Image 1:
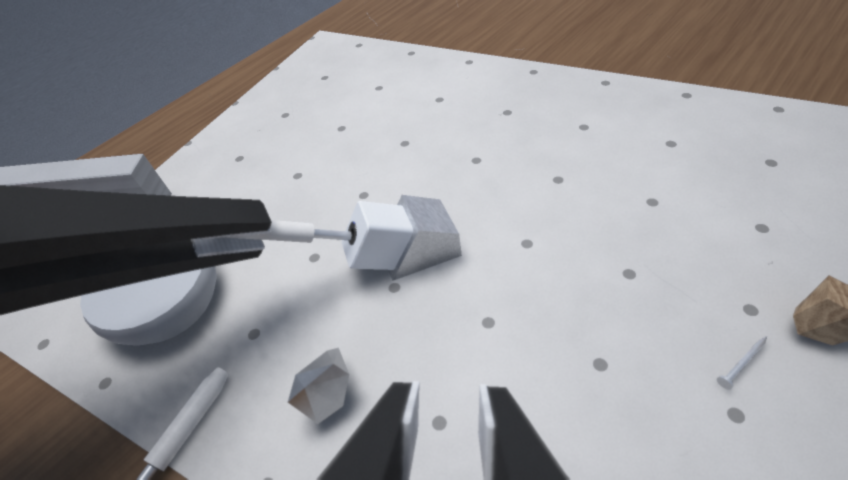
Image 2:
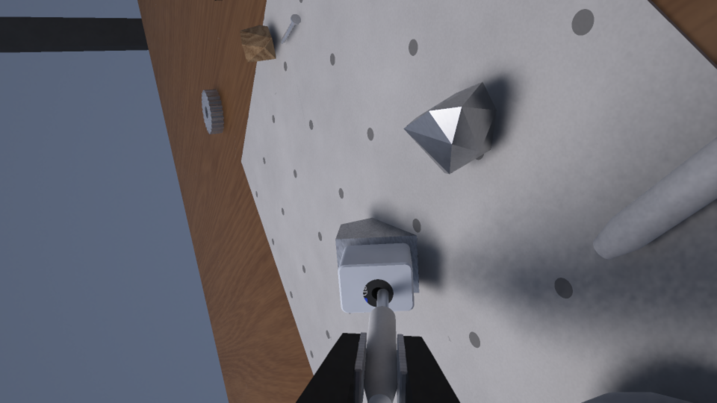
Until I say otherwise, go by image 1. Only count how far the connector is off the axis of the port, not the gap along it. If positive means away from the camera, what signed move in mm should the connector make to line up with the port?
-1.1 mm
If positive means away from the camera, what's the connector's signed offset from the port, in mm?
+1.1 mm
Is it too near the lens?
No
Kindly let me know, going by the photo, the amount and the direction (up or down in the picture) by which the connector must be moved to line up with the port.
Up, 1.3 mm
